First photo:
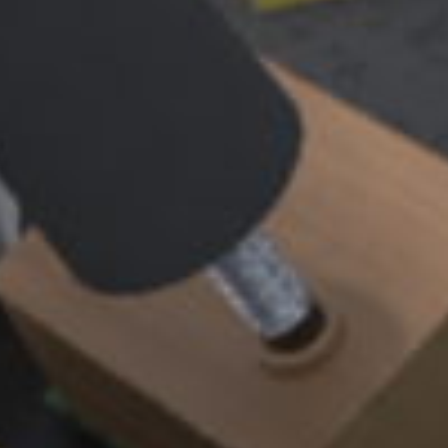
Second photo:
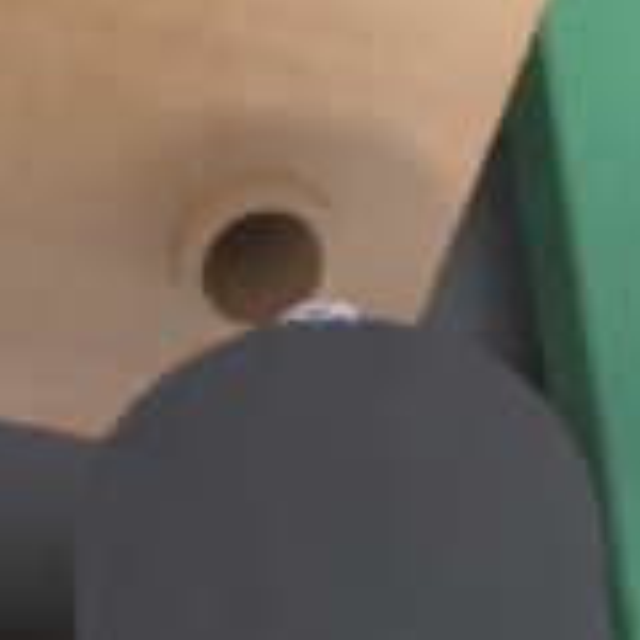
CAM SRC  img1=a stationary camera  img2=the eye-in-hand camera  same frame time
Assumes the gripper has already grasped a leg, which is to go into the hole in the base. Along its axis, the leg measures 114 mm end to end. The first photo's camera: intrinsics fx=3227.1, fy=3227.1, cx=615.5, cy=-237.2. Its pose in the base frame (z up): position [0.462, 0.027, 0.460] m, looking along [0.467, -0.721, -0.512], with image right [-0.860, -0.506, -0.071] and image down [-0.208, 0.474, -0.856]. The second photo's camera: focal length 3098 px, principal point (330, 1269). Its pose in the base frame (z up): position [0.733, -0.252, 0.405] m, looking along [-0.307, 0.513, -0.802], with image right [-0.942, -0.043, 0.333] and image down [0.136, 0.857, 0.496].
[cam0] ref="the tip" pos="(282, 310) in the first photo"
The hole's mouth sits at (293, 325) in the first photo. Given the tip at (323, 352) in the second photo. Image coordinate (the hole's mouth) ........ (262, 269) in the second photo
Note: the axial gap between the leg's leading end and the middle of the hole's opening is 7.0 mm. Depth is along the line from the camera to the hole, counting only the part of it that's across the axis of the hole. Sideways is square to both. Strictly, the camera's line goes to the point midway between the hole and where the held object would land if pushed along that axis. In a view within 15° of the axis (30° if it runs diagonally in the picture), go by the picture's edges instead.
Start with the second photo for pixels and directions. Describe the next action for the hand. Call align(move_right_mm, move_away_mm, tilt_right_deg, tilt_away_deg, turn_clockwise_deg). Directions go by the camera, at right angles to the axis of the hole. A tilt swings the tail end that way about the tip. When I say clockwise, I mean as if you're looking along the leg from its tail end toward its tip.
align(-1.2, -3.2, 11, 5, 0)
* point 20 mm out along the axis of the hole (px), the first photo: (238, 224)
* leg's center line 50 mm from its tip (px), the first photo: (58, 30)
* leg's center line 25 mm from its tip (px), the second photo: (337, 570)
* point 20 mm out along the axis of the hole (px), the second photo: (338, 429)
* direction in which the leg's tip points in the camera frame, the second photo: [-0.04, -0.73, 0.68]
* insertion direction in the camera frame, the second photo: [-0.25, -0.71, 0.66]
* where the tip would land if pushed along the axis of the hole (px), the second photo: (297, 298)
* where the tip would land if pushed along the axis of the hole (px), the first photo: (301, 345)
